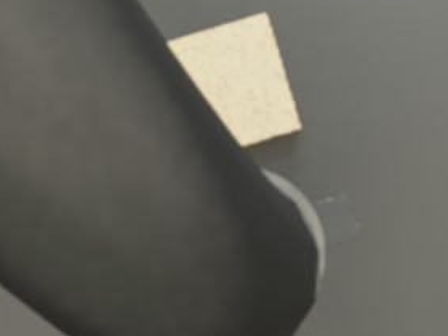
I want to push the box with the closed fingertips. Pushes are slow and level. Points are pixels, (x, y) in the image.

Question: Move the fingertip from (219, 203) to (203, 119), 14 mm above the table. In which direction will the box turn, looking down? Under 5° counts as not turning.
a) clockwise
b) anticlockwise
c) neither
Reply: a
